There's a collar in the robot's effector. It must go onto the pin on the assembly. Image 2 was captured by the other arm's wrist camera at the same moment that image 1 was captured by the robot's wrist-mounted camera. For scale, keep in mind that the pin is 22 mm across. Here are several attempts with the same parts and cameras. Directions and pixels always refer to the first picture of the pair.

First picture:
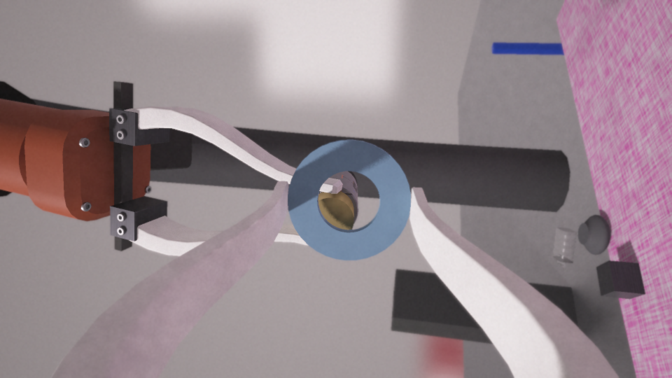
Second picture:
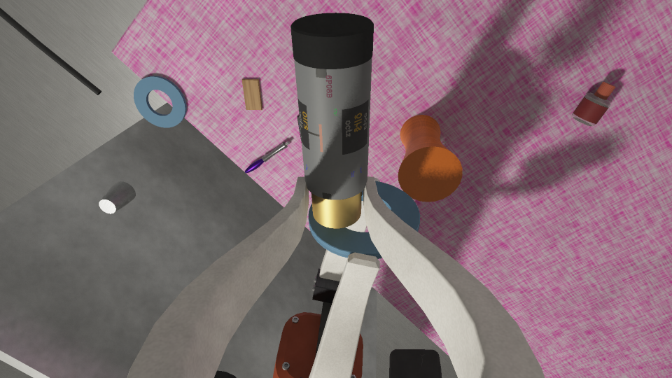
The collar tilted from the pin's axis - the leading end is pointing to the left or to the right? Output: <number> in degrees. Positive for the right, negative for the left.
1
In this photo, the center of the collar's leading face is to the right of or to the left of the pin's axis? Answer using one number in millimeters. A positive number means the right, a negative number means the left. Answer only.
7.1
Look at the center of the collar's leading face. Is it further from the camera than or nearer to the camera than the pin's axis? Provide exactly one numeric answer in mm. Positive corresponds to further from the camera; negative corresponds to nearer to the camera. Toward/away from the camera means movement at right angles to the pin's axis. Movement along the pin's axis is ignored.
-12.6
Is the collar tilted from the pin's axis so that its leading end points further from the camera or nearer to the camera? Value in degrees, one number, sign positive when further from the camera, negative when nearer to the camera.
1
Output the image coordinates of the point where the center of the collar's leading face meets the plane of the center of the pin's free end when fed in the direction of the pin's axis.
(349, 196)
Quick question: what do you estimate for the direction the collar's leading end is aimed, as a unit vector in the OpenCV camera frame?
[0.06, -0.20, 0.98]

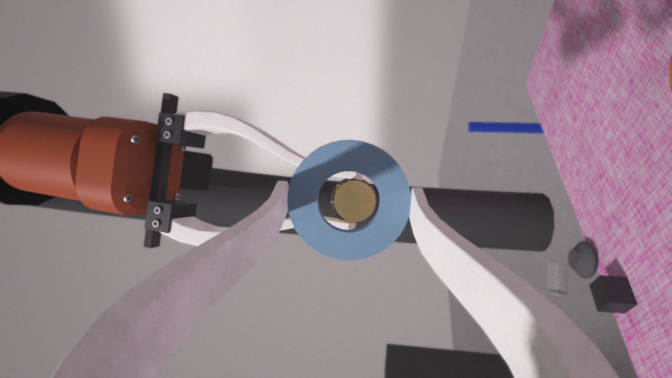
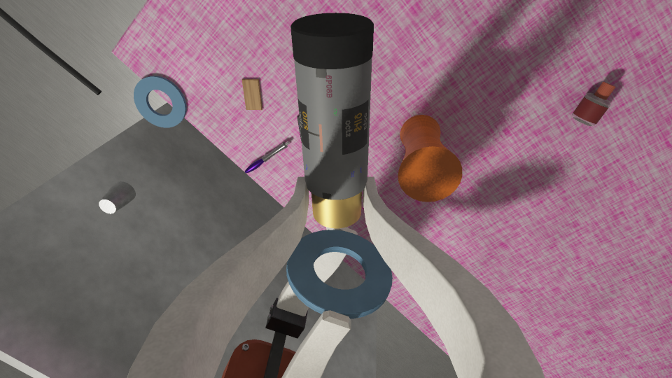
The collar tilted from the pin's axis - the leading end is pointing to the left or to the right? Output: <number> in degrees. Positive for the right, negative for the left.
2
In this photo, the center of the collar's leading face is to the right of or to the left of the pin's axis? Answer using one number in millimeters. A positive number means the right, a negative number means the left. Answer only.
-4.2
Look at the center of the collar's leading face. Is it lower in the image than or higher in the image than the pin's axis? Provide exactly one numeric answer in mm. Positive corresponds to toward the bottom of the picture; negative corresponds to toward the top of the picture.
-1.8
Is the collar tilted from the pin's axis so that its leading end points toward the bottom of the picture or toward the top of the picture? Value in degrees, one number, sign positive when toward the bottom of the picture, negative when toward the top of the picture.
-12
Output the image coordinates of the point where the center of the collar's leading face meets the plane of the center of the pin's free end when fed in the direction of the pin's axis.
(346, 197)
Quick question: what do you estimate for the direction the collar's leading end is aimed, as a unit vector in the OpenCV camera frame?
[0.05, -0.21, 0.98]

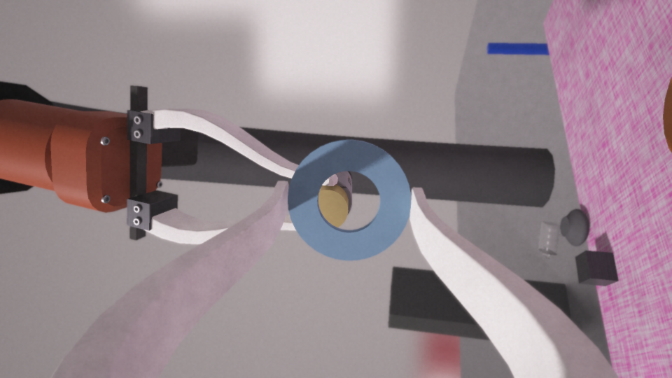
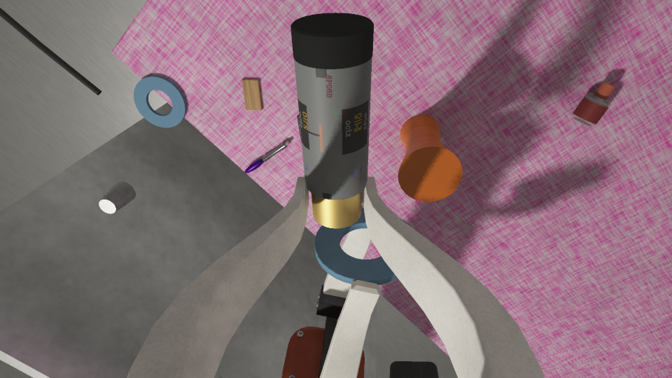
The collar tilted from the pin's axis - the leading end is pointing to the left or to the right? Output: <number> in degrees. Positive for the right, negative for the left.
2
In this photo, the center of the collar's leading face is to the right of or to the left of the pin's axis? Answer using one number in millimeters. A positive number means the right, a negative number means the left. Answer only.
11.5
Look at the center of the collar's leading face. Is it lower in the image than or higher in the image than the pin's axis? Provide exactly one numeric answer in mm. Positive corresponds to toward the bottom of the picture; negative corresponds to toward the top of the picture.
-12.8
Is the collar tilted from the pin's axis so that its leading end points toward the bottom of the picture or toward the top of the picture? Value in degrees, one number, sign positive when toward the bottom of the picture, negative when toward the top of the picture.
1
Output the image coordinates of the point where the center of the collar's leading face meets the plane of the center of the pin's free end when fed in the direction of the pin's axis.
(349, 186)
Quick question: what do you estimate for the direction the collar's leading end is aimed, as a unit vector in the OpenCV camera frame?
[0.07, -0.19, 0.98]

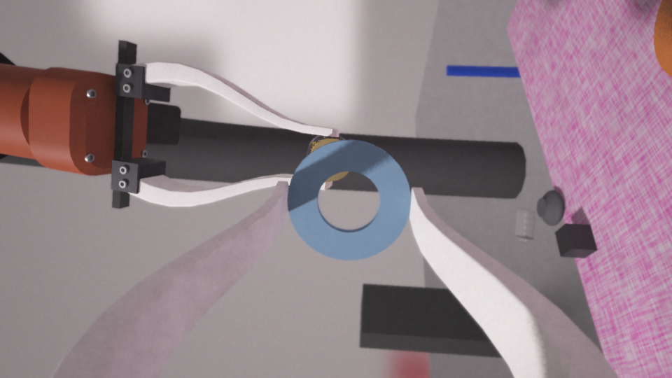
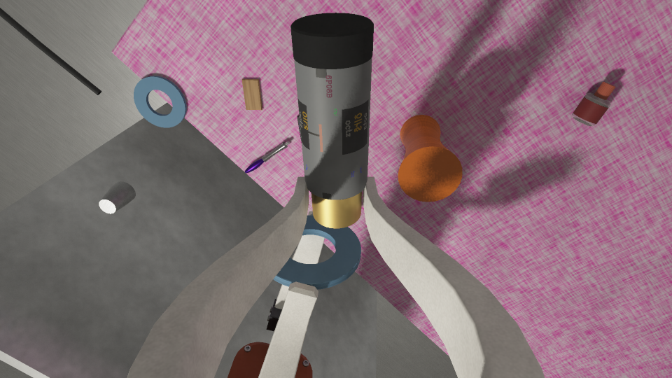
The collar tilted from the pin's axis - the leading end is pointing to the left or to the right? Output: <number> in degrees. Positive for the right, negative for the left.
6
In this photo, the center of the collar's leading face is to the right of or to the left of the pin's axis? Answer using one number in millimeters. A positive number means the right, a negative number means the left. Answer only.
6.3
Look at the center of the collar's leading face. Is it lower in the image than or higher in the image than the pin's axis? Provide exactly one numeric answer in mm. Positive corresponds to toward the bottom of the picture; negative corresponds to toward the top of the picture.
15.4
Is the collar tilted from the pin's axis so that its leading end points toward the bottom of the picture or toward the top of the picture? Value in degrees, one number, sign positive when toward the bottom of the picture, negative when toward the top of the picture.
-4
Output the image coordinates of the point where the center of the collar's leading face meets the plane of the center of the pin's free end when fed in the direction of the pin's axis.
(343, 189)
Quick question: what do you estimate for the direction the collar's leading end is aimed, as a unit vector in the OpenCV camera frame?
[0.05, -0.21, 0.98]

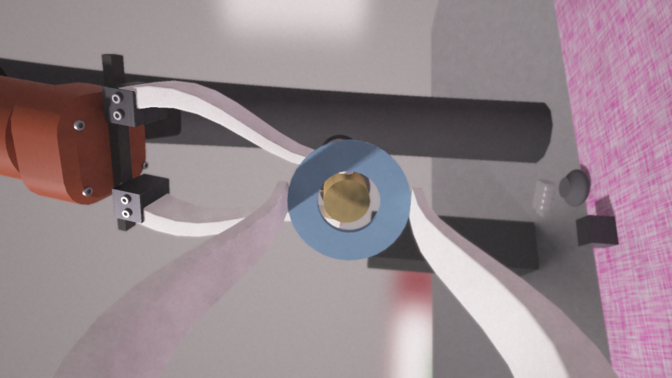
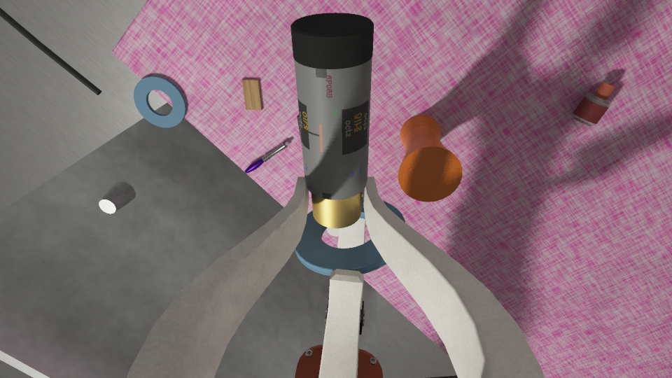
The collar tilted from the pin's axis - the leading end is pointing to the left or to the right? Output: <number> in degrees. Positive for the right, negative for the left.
3
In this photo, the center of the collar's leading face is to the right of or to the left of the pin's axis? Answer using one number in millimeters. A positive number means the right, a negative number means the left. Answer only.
0.9
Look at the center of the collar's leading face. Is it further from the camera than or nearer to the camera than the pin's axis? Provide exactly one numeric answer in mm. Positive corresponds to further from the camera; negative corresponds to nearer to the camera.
-5.1
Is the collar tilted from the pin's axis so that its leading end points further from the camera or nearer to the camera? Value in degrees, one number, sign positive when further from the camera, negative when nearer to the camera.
10
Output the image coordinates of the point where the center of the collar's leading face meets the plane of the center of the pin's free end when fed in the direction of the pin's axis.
(347, 191)
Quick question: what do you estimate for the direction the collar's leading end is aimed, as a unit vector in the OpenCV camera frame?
[0.05, -0.21, 0.98]

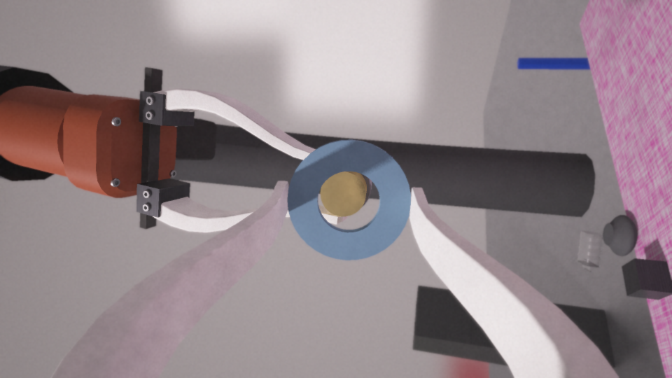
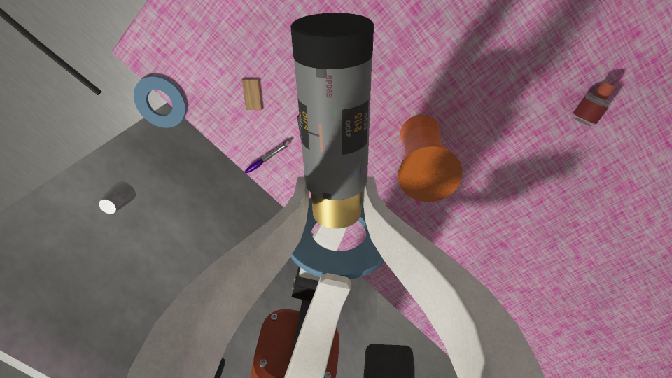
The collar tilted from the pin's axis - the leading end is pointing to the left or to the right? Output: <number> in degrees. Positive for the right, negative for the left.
-4
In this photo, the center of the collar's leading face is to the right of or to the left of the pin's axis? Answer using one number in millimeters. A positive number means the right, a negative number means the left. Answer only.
3.9
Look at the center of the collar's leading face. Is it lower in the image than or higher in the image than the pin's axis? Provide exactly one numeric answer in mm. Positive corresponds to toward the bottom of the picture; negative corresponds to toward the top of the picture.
-0.2
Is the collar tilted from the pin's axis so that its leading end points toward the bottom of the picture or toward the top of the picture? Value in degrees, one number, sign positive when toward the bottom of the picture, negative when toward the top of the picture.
-3
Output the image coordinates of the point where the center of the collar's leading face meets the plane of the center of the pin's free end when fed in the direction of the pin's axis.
(351, 194)
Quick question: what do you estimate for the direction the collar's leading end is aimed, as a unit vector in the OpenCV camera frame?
[0.05, -0.21, 0.98]
